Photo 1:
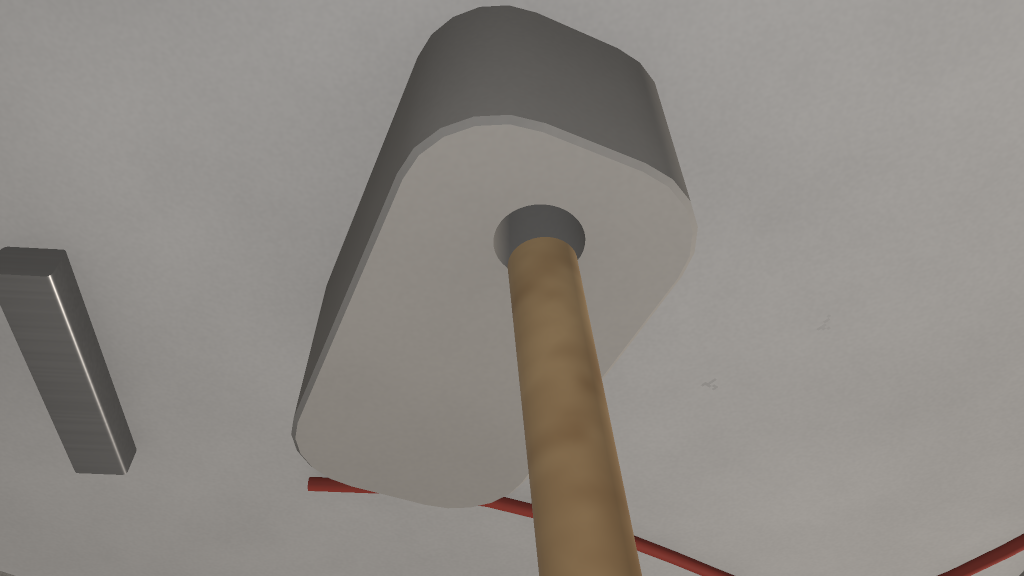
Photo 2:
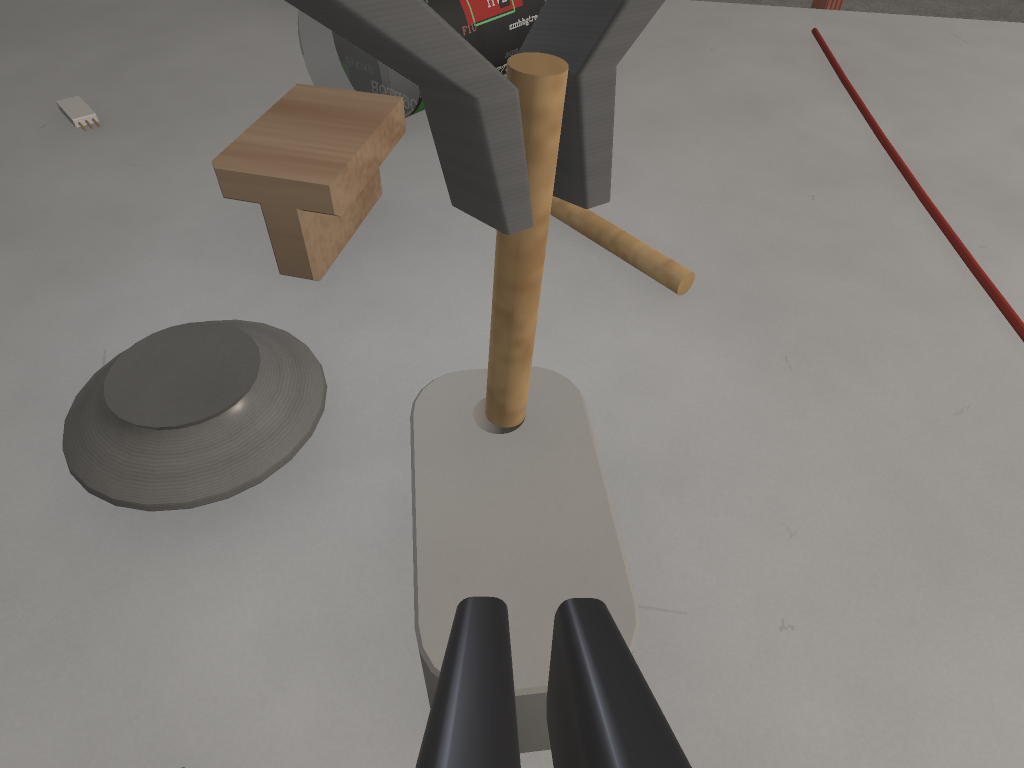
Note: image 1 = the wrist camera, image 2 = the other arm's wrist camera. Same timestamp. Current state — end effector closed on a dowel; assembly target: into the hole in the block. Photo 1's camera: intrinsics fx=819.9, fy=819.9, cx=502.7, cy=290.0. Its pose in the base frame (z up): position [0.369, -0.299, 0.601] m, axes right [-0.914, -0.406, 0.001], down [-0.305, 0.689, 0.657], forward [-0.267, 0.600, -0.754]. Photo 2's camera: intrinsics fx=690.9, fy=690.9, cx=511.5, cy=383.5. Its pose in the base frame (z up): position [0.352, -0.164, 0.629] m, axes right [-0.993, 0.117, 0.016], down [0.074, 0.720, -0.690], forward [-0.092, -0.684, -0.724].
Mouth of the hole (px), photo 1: (539, 242)
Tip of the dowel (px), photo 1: (542, 264)
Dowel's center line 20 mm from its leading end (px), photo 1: (564, 405)
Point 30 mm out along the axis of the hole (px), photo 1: (551, 468)
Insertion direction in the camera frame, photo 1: [0.00, -0.66, 0.75]
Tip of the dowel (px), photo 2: (505, 412)
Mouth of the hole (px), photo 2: (499, 413)
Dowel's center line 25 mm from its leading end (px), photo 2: (515, 307)
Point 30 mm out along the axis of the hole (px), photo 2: (499, 290)
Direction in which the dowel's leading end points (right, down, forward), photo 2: [-0.07, 0.71, 0.70]
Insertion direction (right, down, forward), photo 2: [-0.02, 0.69, 0.72]
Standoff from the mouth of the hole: 1.9 mm
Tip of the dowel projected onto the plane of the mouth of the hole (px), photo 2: (505, 418)
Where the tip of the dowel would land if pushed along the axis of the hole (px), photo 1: (541, 254)
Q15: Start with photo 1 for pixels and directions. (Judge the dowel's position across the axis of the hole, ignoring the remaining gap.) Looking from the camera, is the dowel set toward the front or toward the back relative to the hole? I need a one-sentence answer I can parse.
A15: It is set toward the back.
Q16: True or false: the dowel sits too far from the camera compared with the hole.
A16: True
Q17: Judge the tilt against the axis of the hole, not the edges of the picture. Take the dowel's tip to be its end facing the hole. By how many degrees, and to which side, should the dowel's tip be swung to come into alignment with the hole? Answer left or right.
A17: 3.4 degrees, right
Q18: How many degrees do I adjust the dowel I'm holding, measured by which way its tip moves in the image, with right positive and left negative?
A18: 3.4°
